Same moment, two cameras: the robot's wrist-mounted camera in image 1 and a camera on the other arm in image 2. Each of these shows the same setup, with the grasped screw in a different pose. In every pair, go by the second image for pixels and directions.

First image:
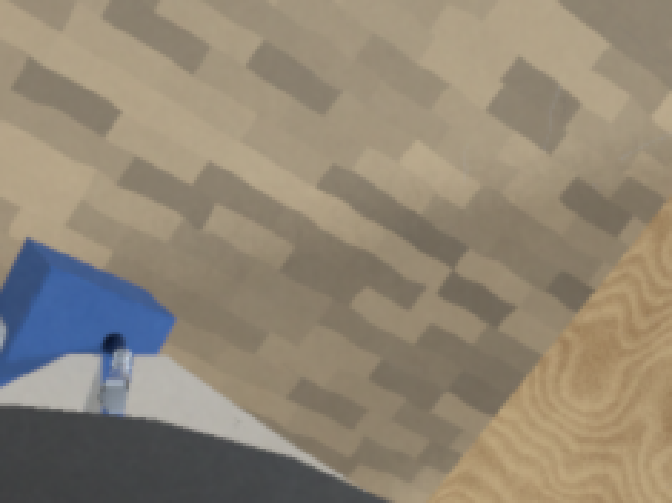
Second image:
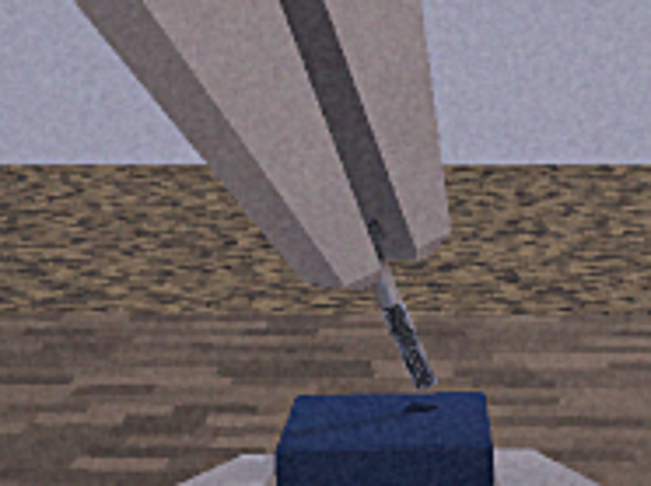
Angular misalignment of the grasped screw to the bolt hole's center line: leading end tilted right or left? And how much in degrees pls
21.2 degrees right

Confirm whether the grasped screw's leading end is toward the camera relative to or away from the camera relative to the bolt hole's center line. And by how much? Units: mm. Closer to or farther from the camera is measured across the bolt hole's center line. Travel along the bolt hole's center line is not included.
1 mm toward

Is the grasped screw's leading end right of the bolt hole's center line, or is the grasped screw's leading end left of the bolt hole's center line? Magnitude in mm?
1 mm right

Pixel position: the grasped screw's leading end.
(426, 385)

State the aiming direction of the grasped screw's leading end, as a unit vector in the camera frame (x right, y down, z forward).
[0.38, 0.88, 0.28]

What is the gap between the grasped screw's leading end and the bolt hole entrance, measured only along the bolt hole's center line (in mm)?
3

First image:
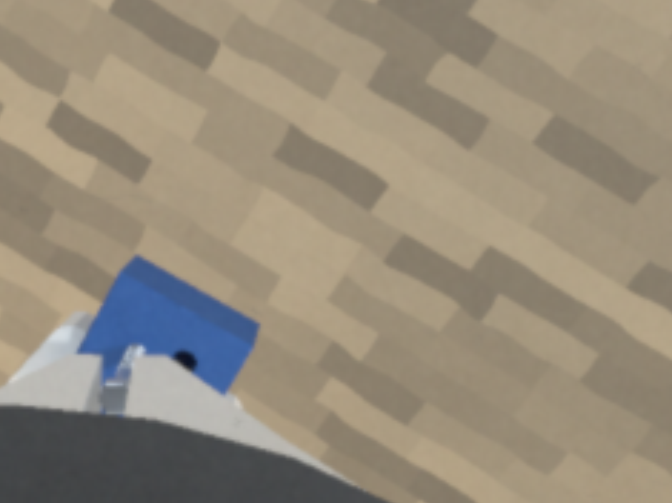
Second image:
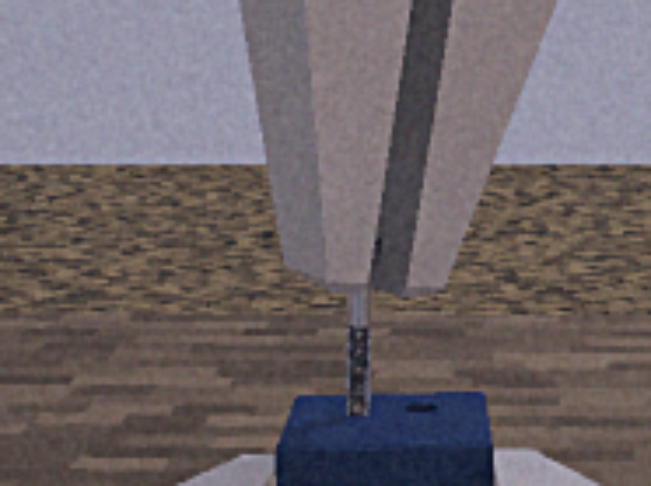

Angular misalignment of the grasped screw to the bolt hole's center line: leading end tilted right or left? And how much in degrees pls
2.9 degrees left

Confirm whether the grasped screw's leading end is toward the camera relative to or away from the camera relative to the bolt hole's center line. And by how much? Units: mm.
2 mm toward

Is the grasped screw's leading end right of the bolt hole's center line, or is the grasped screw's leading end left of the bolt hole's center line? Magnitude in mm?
8 mm left

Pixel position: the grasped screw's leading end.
(357, 412)

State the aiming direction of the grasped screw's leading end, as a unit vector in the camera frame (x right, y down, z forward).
[-0.03, 0.96, 0.28]

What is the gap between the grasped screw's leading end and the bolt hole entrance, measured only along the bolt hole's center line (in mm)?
0

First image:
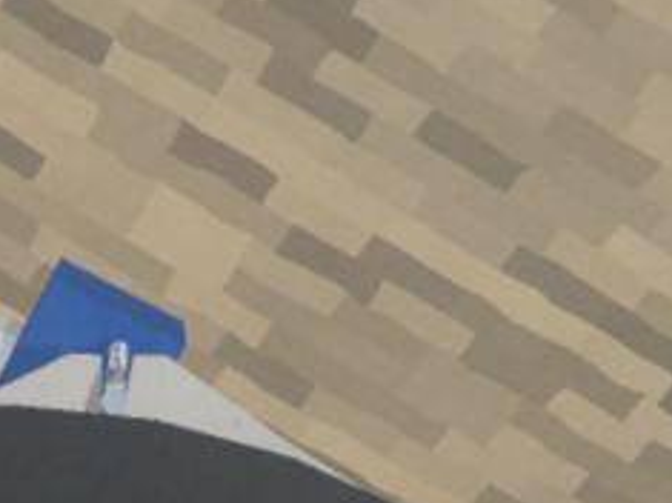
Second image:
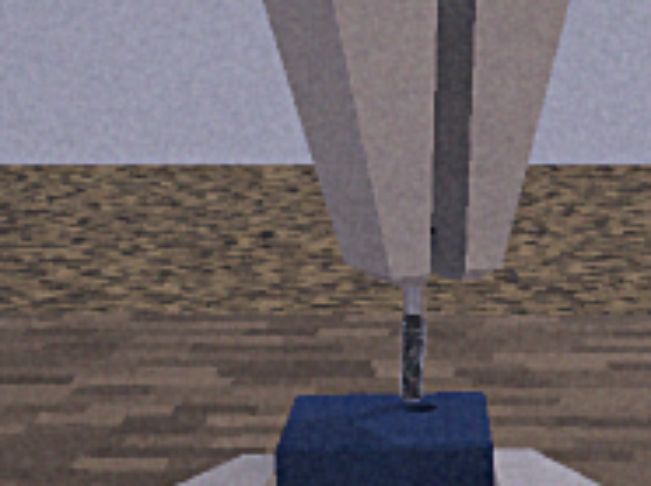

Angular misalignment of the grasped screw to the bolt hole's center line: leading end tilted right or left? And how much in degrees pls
3.2 degrees left

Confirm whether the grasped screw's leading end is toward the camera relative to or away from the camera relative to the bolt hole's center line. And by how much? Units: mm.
2 mm away

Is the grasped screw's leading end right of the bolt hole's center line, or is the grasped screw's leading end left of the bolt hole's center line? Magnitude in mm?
1 mm left

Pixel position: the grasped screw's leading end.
(411, 397)

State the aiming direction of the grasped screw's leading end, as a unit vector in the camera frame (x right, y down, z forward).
[-0.04, 0.95, 0.30]

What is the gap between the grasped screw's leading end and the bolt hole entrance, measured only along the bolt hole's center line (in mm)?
1
